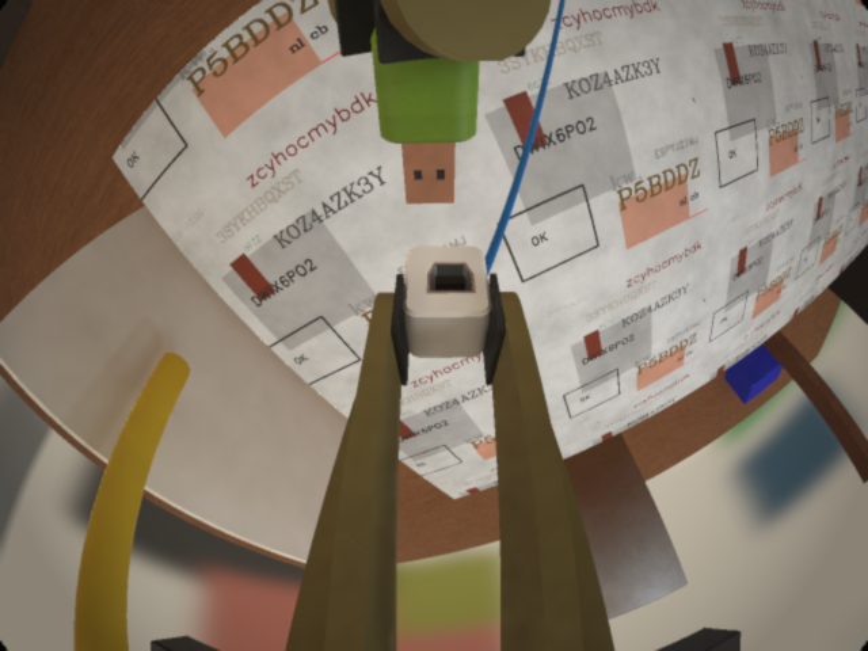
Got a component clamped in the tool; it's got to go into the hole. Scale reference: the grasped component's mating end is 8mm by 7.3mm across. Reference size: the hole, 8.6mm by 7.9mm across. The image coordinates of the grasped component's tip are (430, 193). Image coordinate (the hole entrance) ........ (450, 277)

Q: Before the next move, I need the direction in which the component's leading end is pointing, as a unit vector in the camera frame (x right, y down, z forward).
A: [0.02, 0.60, 0.80]

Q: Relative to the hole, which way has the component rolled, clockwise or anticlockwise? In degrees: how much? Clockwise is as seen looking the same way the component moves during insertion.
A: 0°

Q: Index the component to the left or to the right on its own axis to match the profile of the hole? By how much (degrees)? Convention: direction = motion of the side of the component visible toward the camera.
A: 0°

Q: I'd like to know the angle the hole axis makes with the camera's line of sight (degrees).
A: 45°

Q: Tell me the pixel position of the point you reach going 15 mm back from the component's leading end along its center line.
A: (427, 113)

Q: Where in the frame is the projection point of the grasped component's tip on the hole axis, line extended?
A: (452, 198)

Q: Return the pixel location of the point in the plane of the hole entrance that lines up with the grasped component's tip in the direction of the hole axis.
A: (432, 271)

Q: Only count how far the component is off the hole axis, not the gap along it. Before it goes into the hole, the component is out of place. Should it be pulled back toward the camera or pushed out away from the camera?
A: Pulled back

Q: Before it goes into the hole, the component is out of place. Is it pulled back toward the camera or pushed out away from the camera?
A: Pushed out

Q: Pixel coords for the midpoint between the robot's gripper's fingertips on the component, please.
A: (428, 50)

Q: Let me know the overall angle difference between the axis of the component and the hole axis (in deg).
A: 0°
